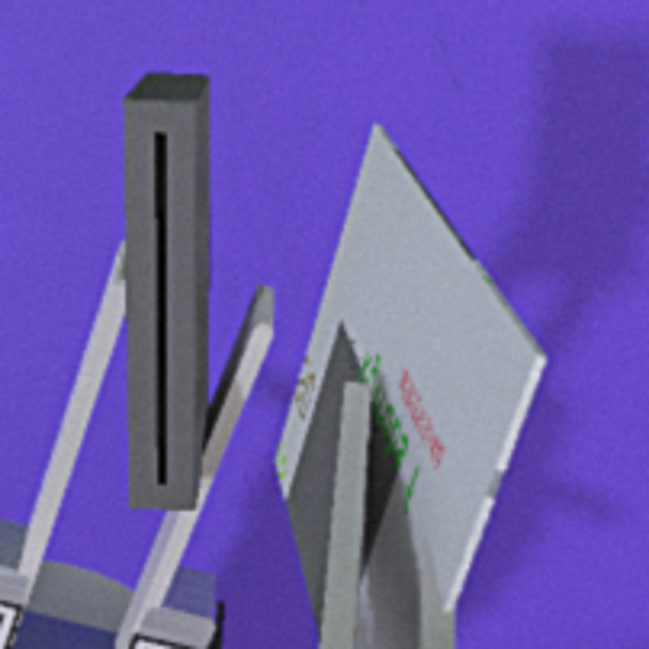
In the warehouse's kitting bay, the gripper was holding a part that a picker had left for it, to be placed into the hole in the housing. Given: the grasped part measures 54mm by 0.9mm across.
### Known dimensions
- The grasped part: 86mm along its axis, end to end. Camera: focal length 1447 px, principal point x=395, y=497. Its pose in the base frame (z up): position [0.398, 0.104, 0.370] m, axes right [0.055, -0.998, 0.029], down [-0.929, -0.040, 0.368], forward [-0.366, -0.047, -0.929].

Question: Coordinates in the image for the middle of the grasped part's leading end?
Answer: x=325, y=300
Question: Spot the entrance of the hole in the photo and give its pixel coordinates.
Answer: x=161, y=316
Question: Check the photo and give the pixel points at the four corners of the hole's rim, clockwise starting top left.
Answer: x=154, y=136, x=166, y=137, x=167, y=481, x=156, y=480
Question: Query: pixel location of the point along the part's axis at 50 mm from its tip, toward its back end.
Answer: x=384, y=447
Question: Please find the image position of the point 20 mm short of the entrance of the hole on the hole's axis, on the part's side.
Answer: x=149, y=354
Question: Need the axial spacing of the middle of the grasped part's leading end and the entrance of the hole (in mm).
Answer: 5.6 mm
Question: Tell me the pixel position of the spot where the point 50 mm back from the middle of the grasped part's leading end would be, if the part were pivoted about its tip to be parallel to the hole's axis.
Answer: x=334, y=407
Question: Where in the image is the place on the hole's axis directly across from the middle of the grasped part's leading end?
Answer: x=158, y=326
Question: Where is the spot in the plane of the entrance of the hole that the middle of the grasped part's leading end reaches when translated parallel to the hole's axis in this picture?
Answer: x=324, y=291
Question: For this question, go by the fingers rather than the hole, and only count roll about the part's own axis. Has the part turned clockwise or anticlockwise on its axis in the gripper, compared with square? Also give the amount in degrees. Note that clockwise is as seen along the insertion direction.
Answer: clockwise, 14 degrees
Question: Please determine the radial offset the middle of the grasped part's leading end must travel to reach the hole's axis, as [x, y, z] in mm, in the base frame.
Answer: [-4.9, 24.5, 0.9]
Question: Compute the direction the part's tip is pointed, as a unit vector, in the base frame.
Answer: [0.11, 0.16, -0.98]
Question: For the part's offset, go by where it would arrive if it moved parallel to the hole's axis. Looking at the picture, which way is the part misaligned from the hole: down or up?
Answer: Up
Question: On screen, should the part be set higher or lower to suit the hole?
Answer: lower
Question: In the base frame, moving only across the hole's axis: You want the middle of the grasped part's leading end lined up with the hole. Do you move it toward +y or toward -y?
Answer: +y
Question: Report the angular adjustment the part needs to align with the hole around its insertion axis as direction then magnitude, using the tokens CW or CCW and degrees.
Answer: CCW 13
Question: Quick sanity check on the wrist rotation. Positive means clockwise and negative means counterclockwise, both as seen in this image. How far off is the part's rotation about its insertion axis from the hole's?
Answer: 13°
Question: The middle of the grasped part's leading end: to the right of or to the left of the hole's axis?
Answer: right
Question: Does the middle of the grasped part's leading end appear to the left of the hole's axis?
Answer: no
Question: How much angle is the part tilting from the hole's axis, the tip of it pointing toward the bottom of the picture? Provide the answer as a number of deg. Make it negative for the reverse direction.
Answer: -6
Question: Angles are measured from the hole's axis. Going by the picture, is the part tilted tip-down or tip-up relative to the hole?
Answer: tip-up
